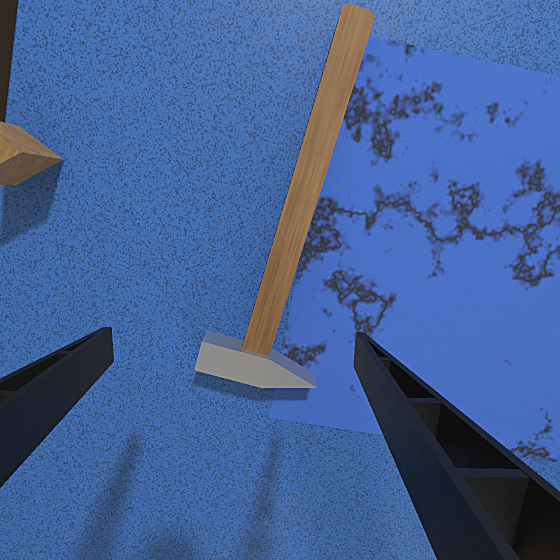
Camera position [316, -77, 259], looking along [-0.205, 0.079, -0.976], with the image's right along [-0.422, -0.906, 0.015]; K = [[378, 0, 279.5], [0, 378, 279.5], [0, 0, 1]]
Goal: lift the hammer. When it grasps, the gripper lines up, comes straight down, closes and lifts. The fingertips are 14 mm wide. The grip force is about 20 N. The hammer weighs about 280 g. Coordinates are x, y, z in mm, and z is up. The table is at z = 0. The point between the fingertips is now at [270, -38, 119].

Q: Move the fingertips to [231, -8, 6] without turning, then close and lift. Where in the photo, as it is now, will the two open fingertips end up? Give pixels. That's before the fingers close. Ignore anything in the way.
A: [171, 347] and [304, 349]

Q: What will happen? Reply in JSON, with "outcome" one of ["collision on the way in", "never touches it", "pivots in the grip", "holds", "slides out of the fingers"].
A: {"outcome": "holds"}

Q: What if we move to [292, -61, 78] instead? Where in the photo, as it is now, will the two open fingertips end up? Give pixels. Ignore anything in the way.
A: [167, 254] and [364, 259]

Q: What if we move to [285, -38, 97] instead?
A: [116, 297] and [331, 301]
